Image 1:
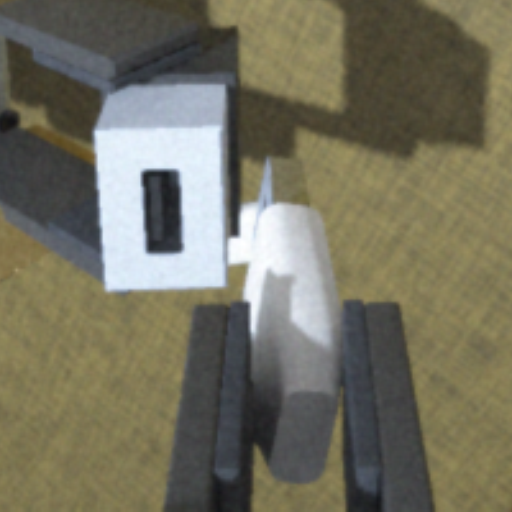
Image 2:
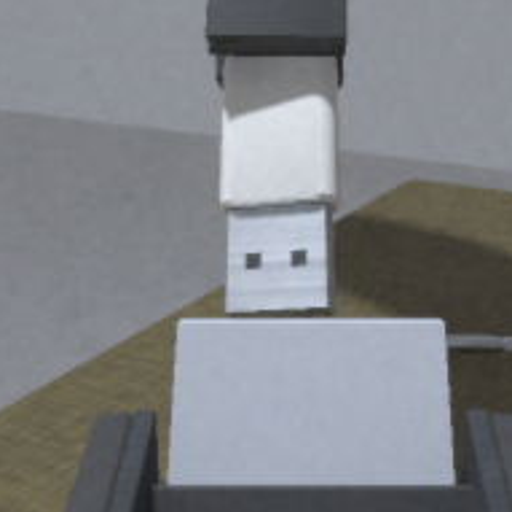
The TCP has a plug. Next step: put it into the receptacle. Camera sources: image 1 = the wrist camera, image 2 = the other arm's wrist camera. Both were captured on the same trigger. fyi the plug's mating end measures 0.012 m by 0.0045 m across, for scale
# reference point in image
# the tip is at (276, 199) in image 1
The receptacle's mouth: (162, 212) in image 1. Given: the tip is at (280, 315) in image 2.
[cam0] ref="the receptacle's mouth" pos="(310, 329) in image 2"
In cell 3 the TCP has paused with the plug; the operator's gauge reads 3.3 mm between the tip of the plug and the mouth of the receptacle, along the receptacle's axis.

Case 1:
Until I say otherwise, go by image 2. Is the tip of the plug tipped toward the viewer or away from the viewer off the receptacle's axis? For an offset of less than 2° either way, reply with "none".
toward

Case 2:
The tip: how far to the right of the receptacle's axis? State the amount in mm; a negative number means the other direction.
-3.2

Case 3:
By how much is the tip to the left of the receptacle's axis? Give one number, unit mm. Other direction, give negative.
3.2

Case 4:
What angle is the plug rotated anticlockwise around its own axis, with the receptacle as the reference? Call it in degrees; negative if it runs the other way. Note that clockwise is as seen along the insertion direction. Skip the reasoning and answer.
-11
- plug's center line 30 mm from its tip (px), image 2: (280, 71)
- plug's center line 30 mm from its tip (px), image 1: (296, 375)

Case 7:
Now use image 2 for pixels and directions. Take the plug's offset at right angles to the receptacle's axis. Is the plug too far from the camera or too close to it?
Too far from the camera, by 15.0 mm.

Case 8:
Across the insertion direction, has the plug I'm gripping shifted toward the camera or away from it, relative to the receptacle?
It has shifted away from the camera.
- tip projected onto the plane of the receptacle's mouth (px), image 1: (275, 185)
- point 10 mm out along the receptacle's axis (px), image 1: (153, 260)
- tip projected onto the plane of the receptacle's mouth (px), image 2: (279, 347)

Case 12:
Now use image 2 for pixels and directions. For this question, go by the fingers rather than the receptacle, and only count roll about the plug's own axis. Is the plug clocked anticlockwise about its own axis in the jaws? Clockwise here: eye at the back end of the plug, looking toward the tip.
no
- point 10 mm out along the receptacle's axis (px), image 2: (310, 225)

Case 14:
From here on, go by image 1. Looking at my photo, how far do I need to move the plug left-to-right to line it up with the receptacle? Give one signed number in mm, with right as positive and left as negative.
-14.6 mm
